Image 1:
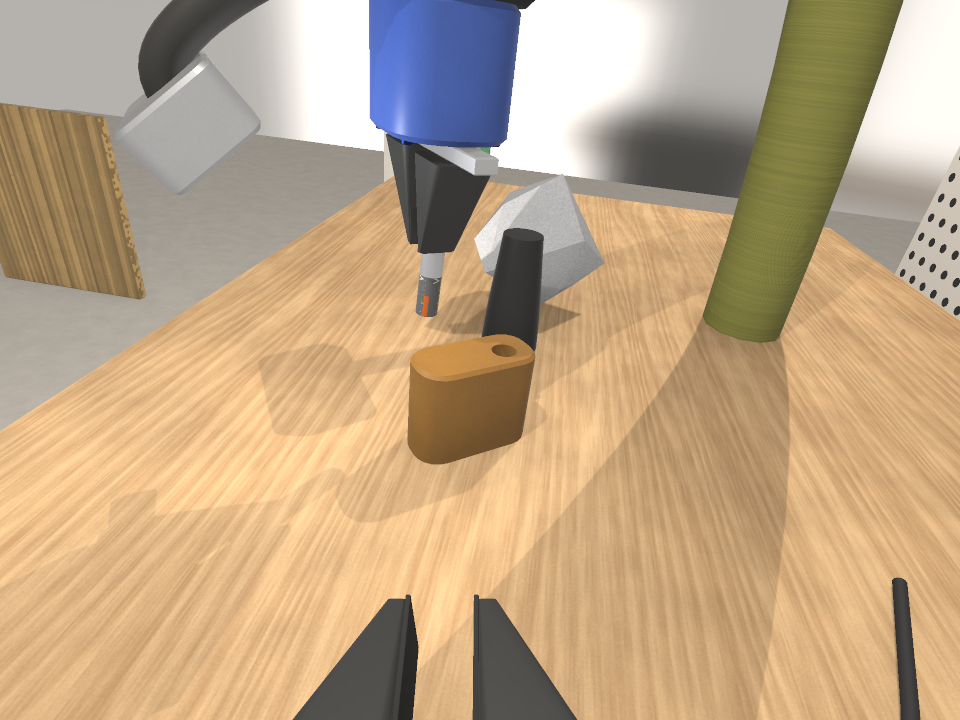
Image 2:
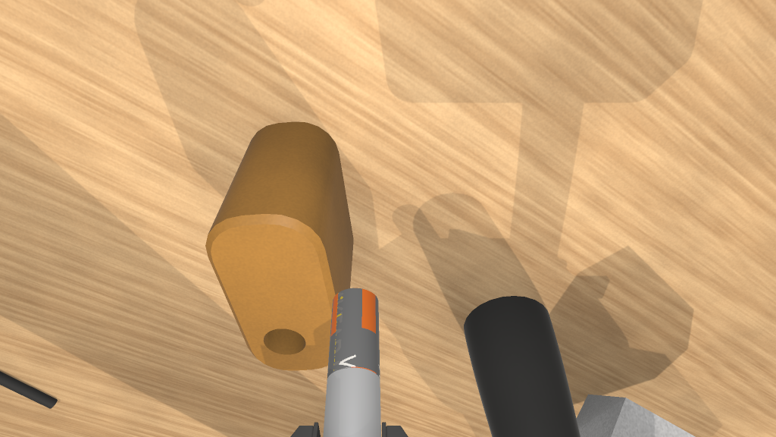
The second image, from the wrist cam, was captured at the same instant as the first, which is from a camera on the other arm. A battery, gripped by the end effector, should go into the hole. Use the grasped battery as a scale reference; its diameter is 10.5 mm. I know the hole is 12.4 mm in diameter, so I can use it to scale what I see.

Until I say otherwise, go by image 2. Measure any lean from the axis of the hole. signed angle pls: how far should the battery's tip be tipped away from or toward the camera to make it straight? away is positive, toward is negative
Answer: +4°
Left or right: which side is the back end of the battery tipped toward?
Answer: Right
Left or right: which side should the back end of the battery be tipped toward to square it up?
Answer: Left
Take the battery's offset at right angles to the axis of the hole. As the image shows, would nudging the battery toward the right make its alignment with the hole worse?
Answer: Yes
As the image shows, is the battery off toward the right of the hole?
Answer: Yes
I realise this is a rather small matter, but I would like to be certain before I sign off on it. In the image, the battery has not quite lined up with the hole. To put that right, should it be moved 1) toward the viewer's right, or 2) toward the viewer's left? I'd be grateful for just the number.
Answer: 2
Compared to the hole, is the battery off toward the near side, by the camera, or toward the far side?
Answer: Toward the near side, 36 mm.
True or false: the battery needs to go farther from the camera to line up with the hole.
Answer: True
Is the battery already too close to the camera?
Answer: Yes
